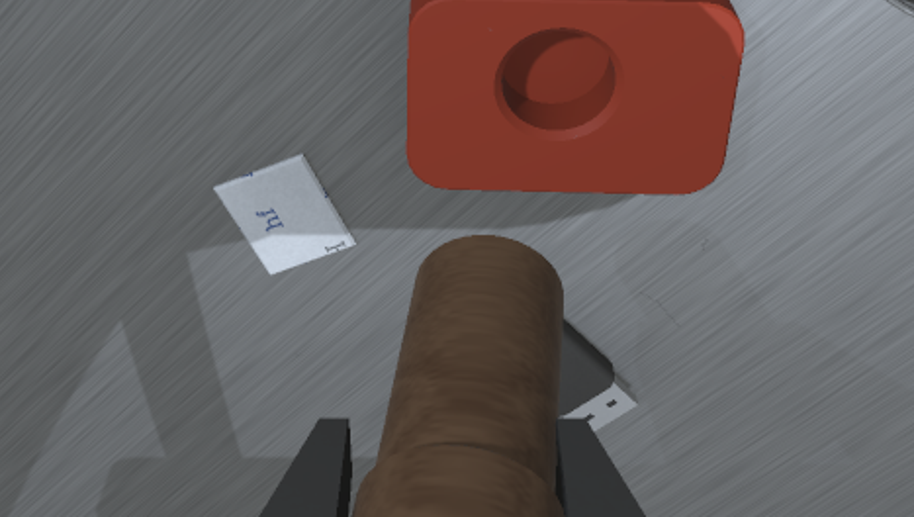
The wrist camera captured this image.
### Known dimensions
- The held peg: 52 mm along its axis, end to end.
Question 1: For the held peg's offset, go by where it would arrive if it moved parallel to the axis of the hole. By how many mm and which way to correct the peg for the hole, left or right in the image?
13.3 mm right
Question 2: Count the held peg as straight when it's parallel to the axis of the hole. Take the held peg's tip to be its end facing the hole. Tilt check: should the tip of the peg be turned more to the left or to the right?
left
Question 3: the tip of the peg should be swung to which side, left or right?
left
